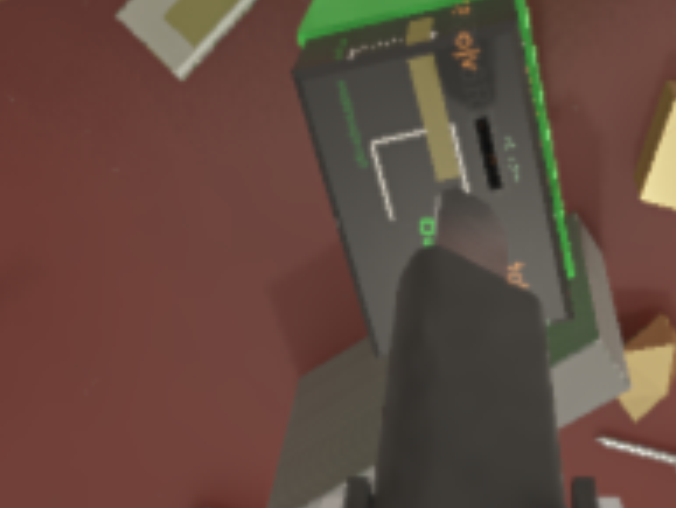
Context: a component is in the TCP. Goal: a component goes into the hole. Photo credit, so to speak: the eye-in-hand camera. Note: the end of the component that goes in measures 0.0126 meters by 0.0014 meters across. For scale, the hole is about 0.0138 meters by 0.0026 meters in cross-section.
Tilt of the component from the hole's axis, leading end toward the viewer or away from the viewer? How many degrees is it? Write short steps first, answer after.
If it were straight, the component would be seen about 19° from end-on
It's seen about 19° from end-on
Its tail end leans 19 - 19 = 0°
So: 0 deg
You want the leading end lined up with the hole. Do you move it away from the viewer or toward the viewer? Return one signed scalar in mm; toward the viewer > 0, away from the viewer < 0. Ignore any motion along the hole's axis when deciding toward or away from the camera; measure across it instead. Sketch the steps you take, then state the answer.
Leading end at x=471, y=196, hole at x=488, y=154
Gap along the axis ≈ 21.0 mm
Pushed straight in, it lands at x=471, y=157
Its miss has a component of 3.2 px away from the viewer
Scale that way ≈ 5.36 px/mm
Offset = 3.2 / 5.36 = 0.6 mm
So: +0.6
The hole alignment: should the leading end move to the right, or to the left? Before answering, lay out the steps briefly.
Leading end at x=471, y=196, hole at x=488, y=154
Gap along the axis ≈ 21.0 mm
Pushed straight in, it lands at x=471, y=157
Its miss has a component of 17.4 px to the left
Scale that way ≈ 5.39 px/mm
Offset = 17.4 / 5.39 = 3.2 mm
So: Right
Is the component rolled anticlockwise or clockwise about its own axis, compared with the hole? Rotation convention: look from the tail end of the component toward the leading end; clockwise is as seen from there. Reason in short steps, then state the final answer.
Across its leading end, its midline runs from x=455, y=188 to x=486, y=205
Matched to the hole, that would run from x=467, y=179 to x=475, y=213
So it's rolled about 49° anticlockwise
So: Anticlockwise
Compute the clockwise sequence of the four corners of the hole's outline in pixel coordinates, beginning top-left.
x=473, y=119, x=487, y=116, x=502, y=188, x=489, y=191
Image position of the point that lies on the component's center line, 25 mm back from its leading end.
x=471, y=252
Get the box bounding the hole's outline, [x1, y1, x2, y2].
[473, 116, 502, 191]
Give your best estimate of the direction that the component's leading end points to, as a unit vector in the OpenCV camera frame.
[0.00, -0.56, 0.83]
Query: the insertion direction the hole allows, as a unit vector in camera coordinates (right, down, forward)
[0.00, -0.56, 0.83]
